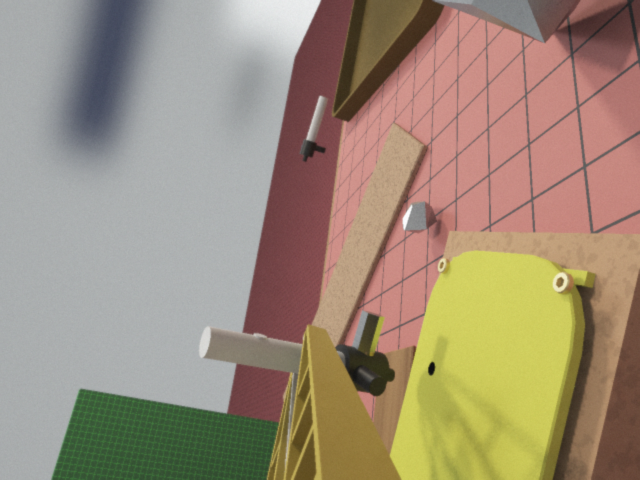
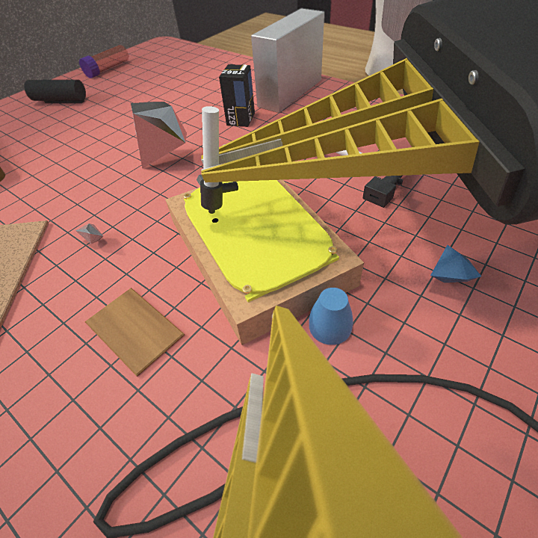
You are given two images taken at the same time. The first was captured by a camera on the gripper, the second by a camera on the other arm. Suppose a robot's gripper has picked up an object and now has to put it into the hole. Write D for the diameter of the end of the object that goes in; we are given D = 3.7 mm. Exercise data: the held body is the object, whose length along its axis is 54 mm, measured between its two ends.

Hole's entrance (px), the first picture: (431, 368)
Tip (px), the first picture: (391, 375)
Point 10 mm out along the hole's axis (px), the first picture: (399, 361)
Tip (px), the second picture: (211, 211)
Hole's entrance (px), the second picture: (215, 220)
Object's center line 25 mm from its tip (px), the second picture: (211, 169)
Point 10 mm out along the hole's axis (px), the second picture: (212, 206)
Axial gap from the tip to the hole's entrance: 11 mm
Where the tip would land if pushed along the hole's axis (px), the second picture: (215, 226)
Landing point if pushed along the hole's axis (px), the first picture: (424, 382)
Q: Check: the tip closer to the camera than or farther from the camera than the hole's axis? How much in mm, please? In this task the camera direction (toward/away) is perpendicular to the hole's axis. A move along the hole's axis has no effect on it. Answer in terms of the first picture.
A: 3 mm farther
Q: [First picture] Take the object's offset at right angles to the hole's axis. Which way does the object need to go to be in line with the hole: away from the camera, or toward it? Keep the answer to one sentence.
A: It needs to go toward the camera.
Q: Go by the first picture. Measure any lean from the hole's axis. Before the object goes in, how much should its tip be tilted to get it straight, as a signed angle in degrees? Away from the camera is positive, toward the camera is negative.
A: -11°
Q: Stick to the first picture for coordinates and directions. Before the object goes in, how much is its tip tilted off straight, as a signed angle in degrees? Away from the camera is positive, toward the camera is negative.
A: +11°
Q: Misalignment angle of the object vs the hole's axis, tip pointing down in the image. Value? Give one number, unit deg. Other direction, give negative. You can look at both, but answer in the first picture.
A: -1
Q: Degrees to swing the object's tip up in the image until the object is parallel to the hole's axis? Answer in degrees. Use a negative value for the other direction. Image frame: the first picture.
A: -1
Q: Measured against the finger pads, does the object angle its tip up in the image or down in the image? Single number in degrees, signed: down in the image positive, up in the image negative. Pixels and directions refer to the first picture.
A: 6
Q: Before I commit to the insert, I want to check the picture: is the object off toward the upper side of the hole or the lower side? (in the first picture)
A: It's off toward the lower side in the picture.
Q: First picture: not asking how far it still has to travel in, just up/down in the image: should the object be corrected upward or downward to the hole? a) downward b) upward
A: b
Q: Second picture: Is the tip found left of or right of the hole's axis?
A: Left
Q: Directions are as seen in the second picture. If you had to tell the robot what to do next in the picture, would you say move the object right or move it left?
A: I'd say move it right.
